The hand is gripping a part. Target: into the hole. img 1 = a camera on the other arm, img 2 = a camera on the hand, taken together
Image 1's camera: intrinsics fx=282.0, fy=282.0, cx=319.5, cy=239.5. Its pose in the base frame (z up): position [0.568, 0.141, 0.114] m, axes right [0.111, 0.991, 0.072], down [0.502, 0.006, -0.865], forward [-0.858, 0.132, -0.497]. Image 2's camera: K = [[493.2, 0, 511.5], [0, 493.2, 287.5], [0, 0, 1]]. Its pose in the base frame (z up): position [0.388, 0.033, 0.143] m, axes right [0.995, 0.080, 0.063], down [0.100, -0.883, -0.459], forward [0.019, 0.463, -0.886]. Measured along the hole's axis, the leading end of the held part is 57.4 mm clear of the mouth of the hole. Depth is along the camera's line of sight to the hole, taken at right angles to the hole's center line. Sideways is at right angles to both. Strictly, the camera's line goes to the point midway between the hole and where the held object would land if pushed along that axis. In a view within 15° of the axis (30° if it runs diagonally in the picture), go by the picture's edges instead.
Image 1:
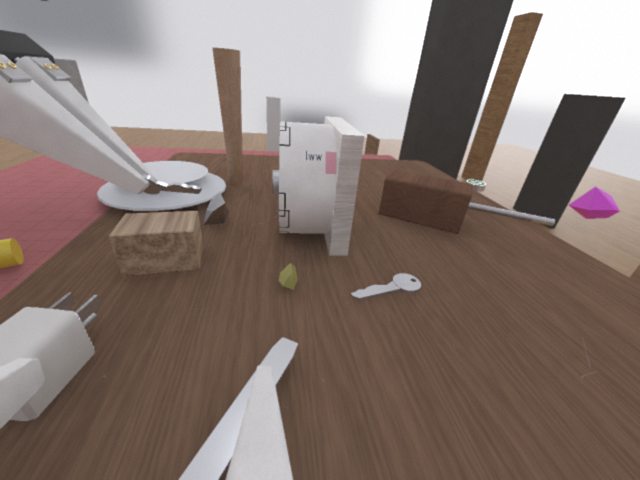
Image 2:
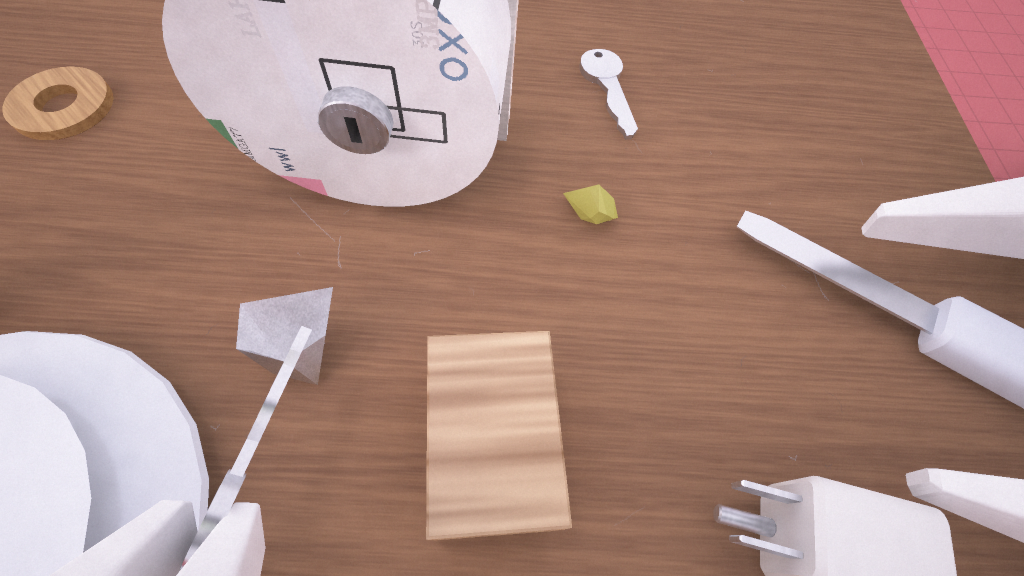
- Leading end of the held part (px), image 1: (200, 189)
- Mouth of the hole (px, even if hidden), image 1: (272, 182)
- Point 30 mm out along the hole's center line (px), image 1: (235, 180)
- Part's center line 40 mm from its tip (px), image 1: (151, 185)
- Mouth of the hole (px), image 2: (353, 130)
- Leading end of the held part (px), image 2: (306, 329)
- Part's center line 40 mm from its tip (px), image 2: (222, 503)
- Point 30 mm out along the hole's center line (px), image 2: (325, 217)
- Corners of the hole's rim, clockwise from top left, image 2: (343, 116), (355, 117), (362, 143), (351, 142)
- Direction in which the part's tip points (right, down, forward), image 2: [0.23, -0.86, 0.46]
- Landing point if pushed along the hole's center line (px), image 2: (360, 150)
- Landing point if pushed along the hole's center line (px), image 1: (272, 191)
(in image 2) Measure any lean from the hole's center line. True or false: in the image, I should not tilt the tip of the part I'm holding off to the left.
False
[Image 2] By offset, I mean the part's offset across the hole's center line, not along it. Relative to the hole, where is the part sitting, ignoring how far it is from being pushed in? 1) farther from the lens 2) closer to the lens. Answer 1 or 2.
1
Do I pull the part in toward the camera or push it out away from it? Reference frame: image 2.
Pull it in toward the camera, 7.2 mm.
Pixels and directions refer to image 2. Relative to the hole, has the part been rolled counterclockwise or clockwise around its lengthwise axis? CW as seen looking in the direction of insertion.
Clockwise
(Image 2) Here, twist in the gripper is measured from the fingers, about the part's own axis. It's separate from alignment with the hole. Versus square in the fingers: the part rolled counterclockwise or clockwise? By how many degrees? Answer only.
Clockwise, 24.3°
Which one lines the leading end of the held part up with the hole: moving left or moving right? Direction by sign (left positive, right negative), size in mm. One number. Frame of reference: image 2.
+3.5
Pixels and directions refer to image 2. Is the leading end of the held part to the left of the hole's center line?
No
